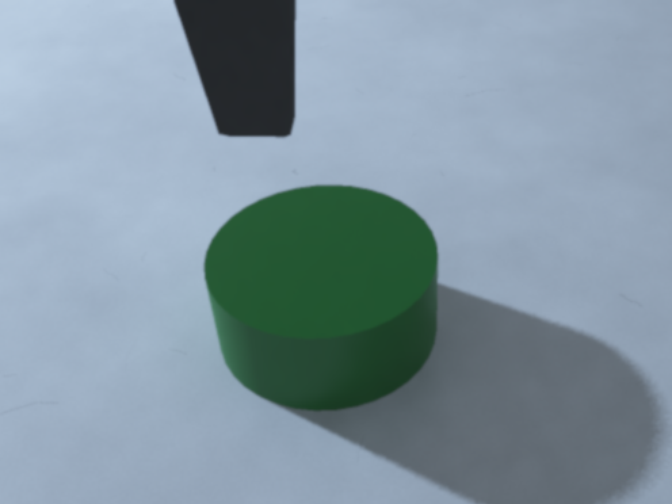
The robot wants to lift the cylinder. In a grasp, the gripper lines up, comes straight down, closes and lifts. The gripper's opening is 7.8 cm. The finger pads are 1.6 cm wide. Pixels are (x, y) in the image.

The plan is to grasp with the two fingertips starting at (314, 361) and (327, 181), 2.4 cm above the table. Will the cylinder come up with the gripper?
Yes
